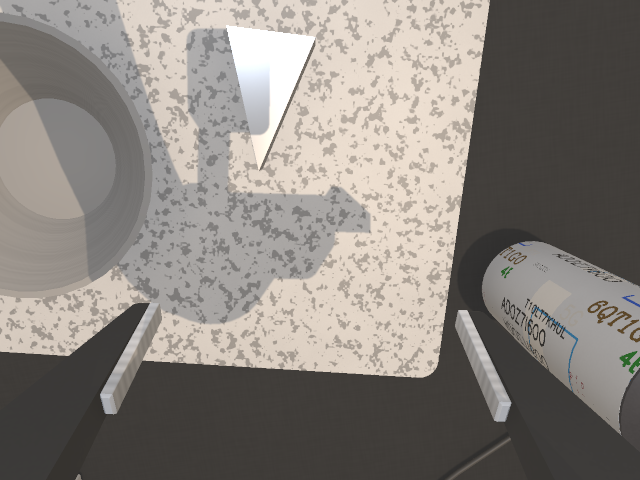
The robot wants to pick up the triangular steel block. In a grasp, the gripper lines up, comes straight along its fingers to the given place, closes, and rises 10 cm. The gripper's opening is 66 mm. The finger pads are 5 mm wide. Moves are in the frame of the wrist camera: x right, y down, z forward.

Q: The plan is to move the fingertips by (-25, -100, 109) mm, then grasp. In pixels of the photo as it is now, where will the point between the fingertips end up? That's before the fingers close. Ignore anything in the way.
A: (260, 60)

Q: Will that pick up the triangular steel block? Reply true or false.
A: false

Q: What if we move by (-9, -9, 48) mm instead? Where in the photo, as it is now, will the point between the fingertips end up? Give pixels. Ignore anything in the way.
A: (286, 263)

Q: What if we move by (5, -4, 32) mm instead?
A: (327, 282)

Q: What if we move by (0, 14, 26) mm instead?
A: (311, 347)

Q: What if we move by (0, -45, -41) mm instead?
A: (302, 30)
